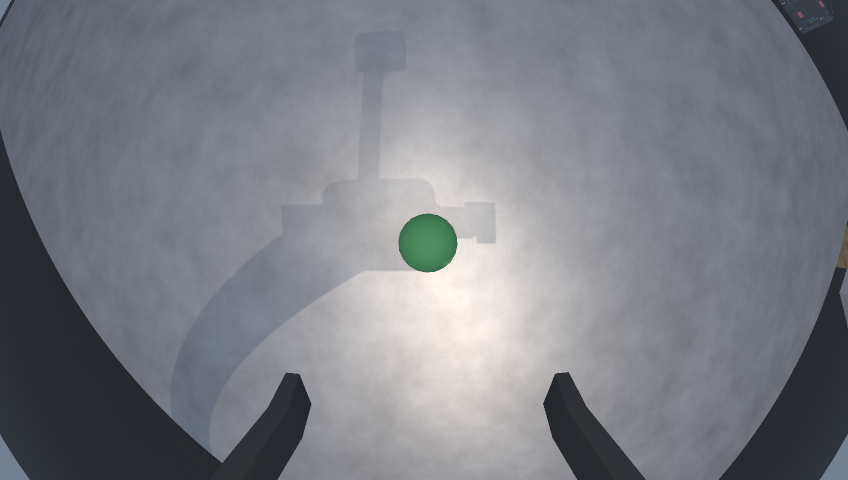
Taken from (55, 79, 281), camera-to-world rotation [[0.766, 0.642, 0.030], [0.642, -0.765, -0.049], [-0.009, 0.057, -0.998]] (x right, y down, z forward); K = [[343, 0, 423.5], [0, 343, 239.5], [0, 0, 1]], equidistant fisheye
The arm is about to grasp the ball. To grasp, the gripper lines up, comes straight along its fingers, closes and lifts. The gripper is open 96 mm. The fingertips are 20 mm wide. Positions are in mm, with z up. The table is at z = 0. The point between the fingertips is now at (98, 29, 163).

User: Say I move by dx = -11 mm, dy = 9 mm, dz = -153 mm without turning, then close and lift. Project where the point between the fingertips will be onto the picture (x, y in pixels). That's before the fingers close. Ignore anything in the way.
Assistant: (423, 285)

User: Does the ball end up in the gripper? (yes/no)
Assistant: no

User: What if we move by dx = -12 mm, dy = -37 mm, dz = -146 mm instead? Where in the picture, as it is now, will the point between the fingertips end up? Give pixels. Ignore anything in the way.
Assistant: (385, 329)

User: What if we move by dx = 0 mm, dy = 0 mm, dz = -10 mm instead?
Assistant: (427, 384)
